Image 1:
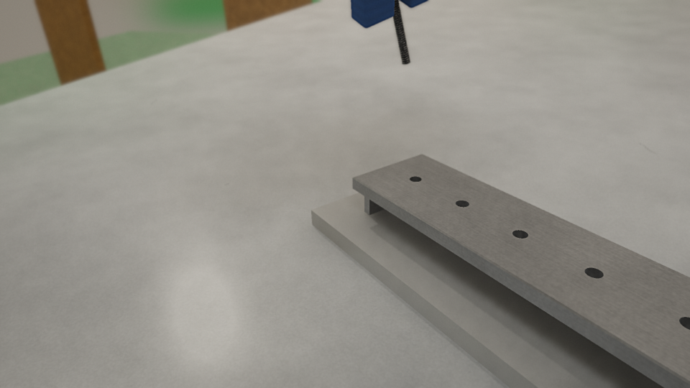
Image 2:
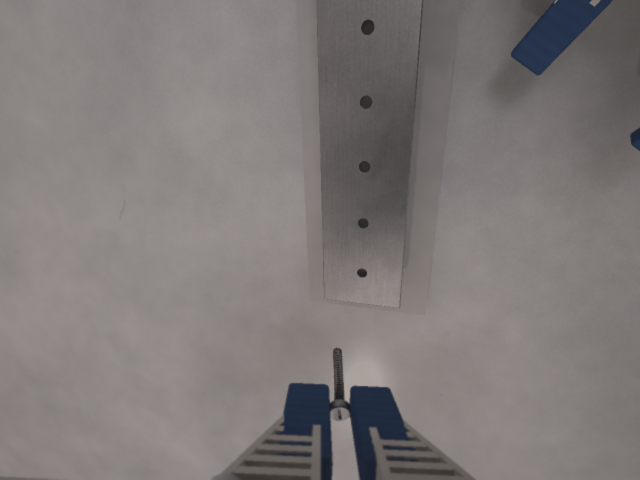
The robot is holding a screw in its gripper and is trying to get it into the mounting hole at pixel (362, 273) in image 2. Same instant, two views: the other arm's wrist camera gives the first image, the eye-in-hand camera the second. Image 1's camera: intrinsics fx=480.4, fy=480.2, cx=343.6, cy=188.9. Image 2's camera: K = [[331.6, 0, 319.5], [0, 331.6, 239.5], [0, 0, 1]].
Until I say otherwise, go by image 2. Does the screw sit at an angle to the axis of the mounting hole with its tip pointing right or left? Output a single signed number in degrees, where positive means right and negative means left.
-14
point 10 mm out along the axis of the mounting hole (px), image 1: (416, 152)
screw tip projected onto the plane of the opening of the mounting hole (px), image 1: (403, 168)
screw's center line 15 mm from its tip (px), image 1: (397, 16)
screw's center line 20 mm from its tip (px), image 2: (339, 405)
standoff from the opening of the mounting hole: 37.6 mm
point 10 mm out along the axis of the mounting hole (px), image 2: (358, 285)
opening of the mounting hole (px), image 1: (415, 179)
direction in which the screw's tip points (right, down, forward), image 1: [0.25, 0.80, 0.54]

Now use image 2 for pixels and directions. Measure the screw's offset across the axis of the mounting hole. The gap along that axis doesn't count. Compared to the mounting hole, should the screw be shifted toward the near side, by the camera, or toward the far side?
Toward the near side, 9.0 mm.

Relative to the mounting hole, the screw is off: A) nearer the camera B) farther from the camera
B
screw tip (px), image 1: (406, 63)
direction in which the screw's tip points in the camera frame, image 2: [0.02, -0.41, 0.91]
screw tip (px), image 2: (337, 350)
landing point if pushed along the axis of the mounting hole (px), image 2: (356, 291)

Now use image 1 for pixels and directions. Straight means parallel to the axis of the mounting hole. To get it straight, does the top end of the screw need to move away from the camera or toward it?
Away

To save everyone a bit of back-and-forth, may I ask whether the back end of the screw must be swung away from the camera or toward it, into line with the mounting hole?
Away

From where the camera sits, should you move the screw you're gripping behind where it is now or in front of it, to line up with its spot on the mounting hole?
In front

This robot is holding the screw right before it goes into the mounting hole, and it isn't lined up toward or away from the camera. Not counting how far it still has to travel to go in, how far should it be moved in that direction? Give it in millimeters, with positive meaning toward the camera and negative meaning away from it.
+8.0 mm
